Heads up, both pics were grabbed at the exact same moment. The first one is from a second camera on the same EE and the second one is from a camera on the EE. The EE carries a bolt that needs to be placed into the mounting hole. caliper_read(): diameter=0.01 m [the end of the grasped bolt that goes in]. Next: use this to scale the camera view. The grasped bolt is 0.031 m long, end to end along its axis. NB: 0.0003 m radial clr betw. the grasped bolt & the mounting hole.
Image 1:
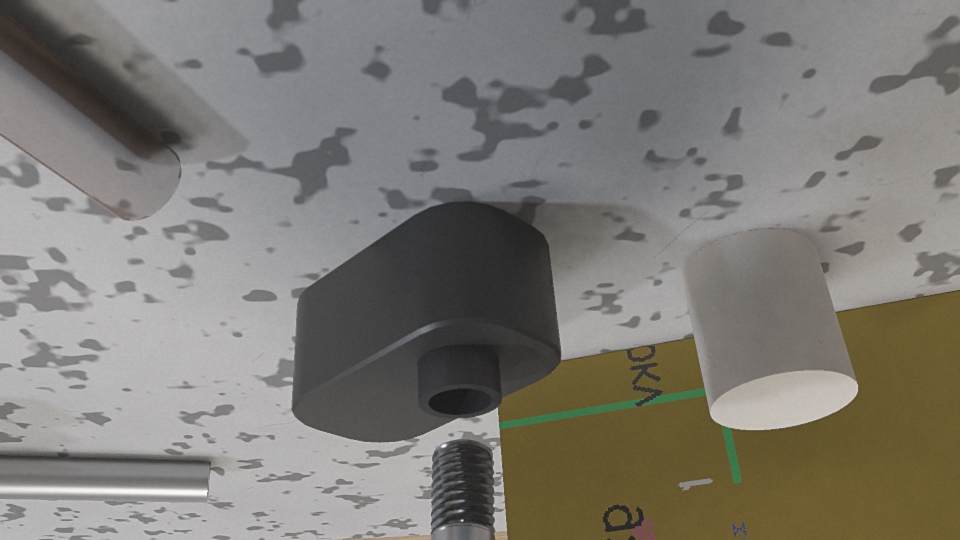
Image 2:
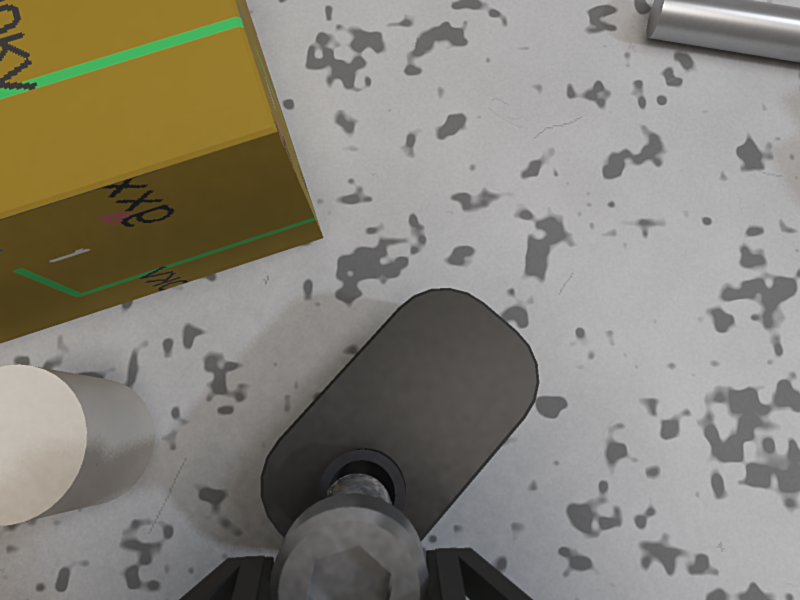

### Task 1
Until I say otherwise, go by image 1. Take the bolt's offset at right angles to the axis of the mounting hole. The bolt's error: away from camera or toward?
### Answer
Toward the camera.
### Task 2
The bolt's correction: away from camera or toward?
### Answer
Away from the camera.
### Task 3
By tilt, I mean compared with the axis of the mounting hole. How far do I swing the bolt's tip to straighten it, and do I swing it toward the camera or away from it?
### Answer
9°, toward the camera
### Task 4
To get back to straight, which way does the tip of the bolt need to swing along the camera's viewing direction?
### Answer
Toward the camera
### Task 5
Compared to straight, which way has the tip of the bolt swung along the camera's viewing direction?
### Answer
Away from the camera
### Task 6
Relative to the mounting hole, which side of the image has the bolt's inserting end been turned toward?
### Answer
Right
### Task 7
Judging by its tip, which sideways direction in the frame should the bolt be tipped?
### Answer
Left
